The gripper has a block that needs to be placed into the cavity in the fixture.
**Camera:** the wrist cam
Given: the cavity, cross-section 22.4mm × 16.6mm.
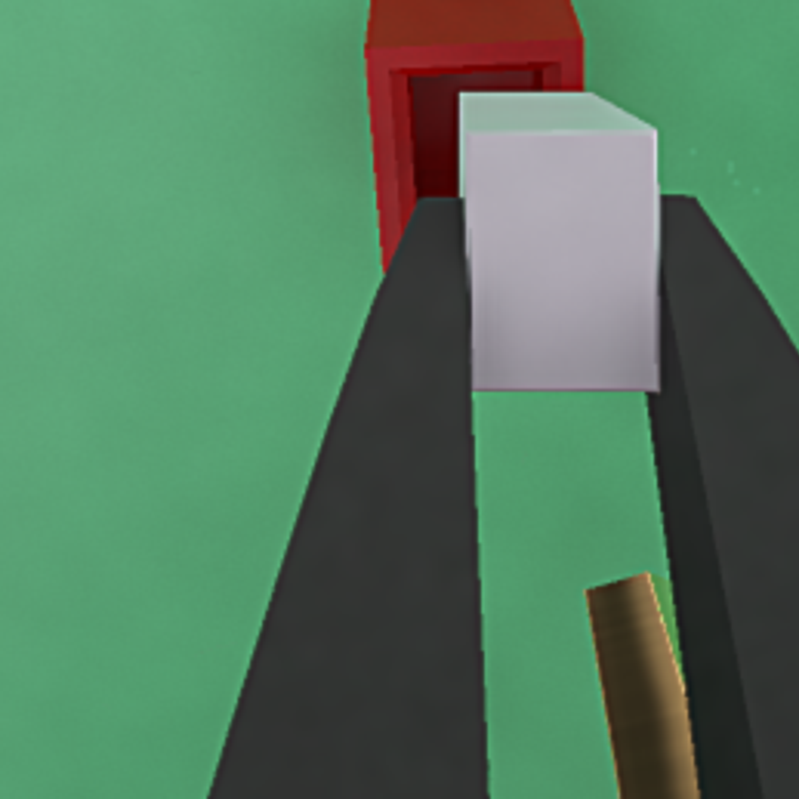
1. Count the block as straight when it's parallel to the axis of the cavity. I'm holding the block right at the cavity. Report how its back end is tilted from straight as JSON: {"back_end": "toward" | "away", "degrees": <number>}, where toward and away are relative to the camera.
{"back_end": "toward", "degrees": 21}
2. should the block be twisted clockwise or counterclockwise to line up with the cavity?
counterclockwise
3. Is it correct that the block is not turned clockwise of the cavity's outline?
No
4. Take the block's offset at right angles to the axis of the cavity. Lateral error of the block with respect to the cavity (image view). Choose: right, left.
Right
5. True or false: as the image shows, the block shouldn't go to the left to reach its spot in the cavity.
False
